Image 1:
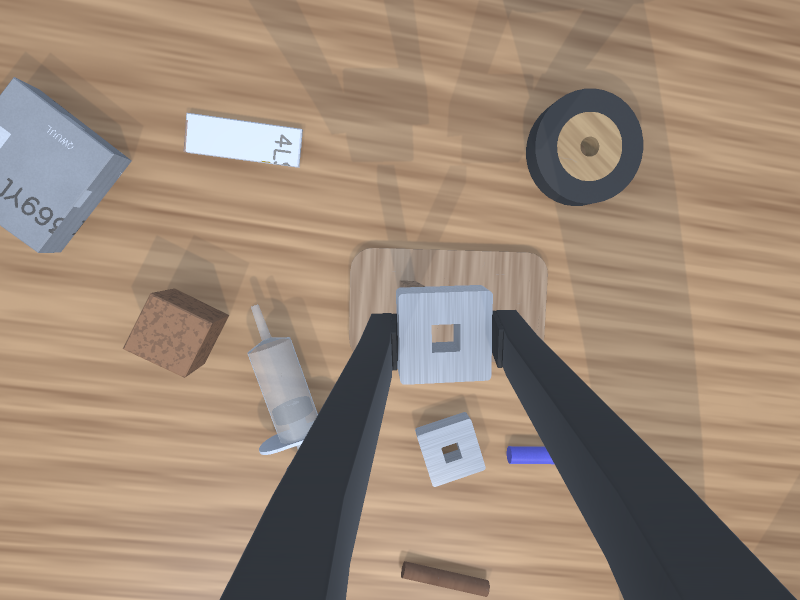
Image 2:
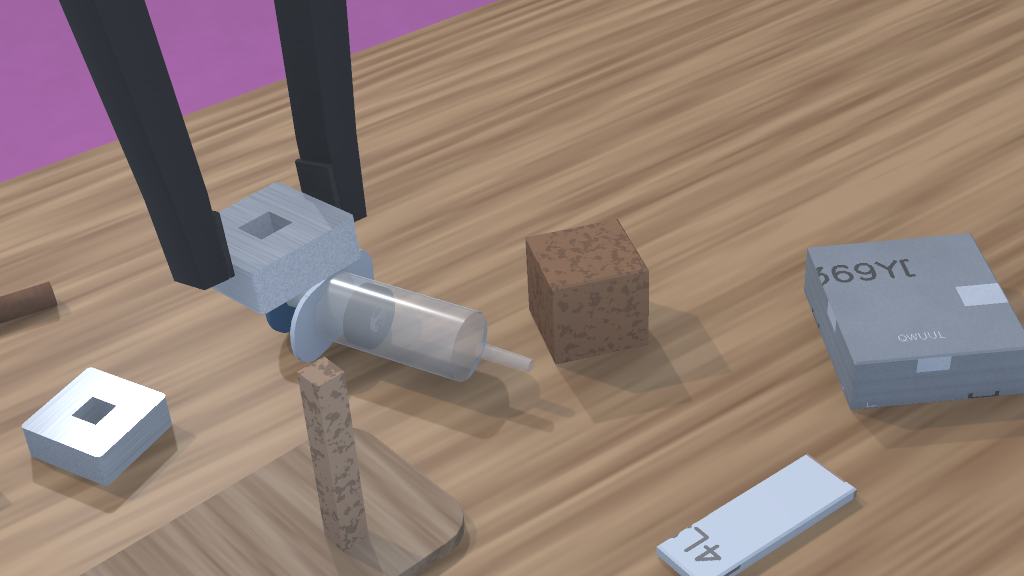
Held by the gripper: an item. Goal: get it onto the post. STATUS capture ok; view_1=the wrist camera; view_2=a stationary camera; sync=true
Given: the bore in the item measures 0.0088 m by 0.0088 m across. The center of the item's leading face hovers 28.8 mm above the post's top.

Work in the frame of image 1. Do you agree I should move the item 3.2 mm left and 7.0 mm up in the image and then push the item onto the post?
No. Tilt the item's tail end 6 degrees up in the image, pivoting on its leading end. Roll it 3 degrees clockwise, as seen from its tail end. Then make that move, and push it straight on.
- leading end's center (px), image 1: (440, 329)
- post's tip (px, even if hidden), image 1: (420, 299)
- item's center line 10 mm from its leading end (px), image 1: (445, 337)
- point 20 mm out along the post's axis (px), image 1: (427, 305)
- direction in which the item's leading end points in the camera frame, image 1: [-0.09, -0.20, 0.98]
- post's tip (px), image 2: (320, 371)
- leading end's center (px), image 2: (275, 266)
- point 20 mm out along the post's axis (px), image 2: (310, 304)
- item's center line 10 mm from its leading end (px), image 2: (265, 228)
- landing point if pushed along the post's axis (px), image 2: (291, 365)
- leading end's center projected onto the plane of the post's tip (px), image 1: (428, 317)
